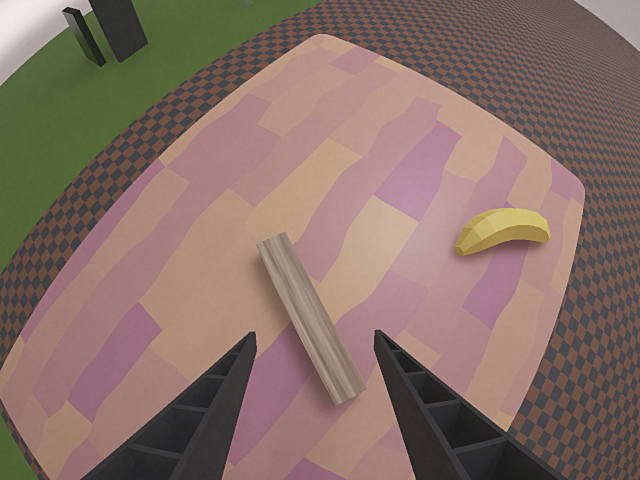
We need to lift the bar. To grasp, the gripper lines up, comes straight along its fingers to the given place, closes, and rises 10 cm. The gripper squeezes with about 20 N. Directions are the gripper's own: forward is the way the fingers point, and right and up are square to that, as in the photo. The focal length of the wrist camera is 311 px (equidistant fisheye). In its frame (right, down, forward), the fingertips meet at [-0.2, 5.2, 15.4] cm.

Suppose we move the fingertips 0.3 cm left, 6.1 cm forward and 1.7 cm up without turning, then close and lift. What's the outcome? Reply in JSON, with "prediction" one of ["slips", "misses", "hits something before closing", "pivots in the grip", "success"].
{"prediction": "misses"}

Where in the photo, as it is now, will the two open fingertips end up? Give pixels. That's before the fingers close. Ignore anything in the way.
[266, 280] and [354, 278]

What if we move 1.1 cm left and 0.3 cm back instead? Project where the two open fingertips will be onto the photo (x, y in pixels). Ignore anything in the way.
[234, 343] and [354, 343]
